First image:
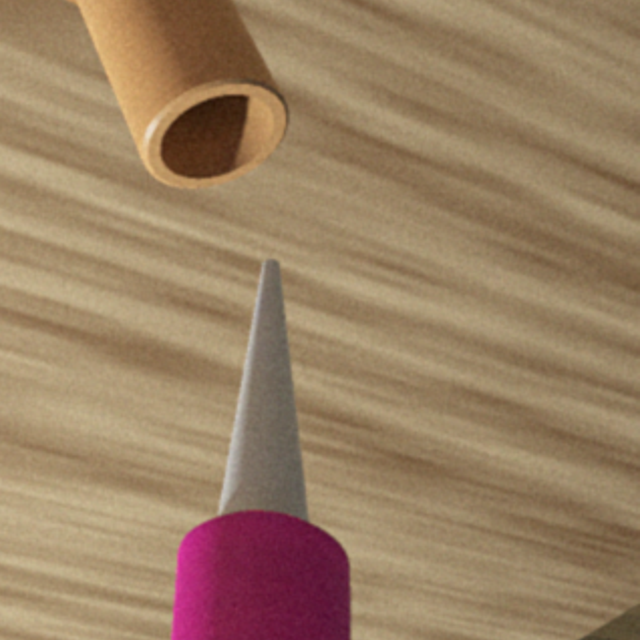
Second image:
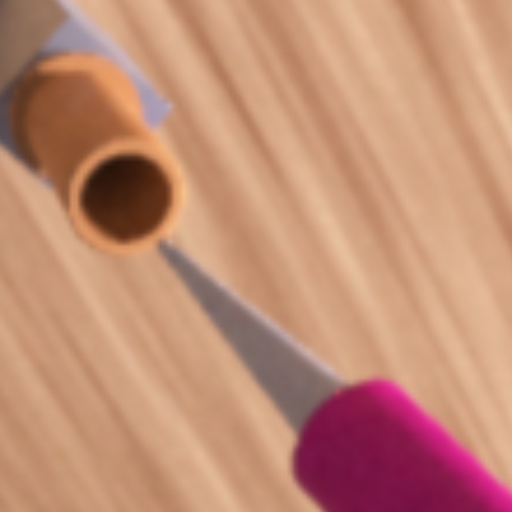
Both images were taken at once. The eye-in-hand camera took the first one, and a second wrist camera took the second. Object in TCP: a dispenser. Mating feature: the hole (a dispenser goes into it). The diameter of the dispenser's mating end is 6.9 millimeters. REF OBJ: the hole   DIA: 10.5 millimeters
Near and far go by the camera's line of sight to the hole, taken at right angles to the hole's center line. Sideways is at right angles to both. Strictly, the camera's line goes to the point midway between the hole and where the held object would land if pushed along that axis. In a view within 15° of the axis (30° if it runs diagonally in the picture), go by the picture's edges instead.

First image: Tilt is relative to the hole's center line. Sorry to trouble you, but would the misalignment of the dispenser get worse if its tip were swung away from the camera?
Yes
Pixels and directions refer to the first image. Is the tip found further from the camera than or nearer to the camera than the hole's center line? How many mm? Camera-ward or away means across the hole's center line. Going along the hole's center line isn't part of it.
further, 1 mm
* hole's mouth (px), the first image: [216, 137]
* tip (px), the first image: [271, 264]
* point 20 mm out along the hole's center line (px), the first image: [286, 287]
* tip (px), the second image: [162, 244]
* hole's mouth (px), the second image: [126, 198]
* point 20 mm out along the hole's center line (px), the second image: [166, 261]
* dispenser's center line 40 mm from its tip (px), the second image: [397, 486]
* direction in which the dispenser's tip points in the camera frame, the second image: [-0.46, -0.43, 0.77]
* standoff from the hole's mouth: 17 mm
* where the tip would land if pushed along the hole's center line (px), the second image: [129, 193]
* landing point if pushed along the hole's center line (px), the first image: [214, 142]
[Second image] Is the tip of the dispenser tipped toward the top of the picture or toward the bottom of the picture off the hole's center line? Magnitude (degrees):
up, 11 deg
